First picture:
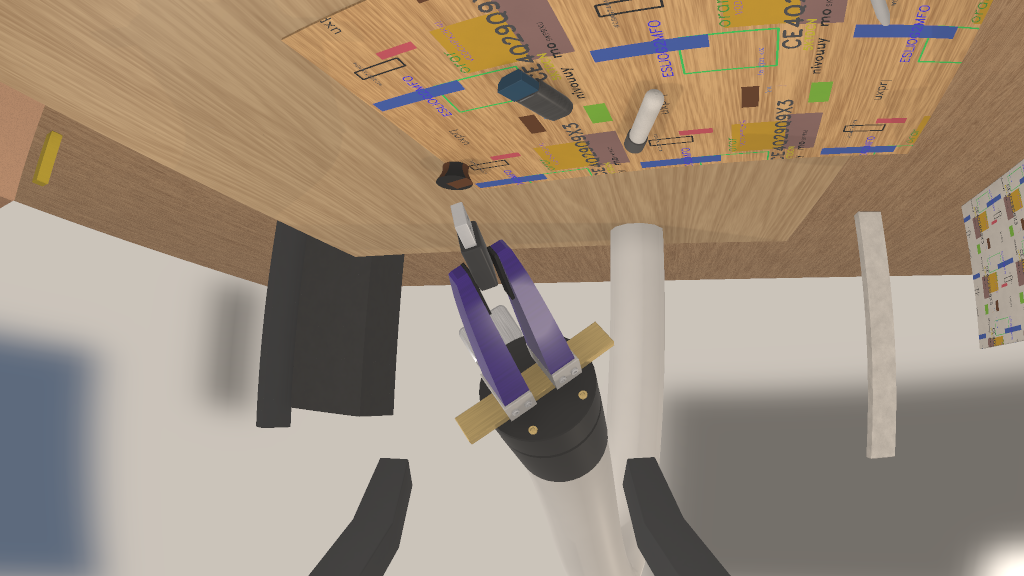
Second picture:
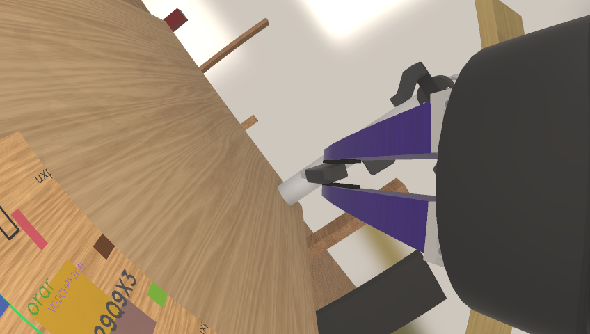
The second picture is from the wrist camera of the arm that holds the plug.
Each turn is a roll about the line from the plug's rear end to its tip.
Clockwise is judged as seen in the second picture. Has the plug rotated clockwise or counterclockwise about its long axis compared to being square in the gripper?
Counterclockwise
